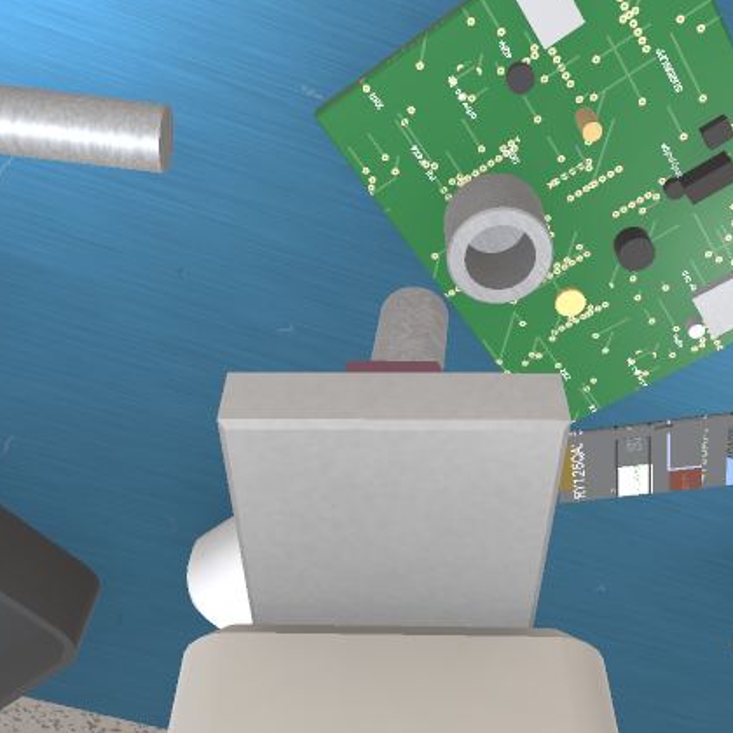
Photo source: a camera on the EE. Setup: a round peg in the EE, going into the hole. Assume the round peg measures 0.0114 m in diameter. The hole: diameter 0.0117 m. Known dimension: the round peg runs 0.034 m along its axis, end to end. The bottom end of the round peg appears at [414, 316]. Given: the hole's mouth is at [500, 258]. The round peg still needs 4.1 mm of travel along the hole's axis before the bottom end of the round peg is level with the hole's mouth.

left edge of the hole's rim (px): [464, 262]
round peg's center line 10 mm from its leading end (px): [409, 349]
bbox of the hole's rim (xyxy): [464, 225, 535, 289]
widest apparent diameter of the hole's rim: 72 px
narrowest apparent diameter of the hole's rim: 63 px
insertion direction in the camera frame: [0.05, -0.58, 0.81]
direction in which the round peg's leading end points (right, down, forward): [0.13, -0.62, 0.78]
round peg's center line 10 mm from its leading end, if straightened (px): [414, 347]
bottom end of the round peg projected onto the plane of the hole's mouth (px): [414, 304]
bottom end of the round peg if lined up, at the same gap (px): [502, 269]
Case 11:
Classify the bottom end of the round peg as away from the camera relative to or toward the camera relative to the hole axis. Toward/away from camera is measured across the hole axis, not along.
away
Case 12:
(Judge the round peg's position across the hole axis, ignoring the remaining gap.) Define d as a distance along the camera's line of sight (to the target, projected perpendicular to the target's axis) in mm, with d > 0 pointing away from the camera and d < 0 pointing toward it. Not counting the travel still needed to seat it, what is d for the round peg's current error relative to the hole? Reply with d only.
6.9
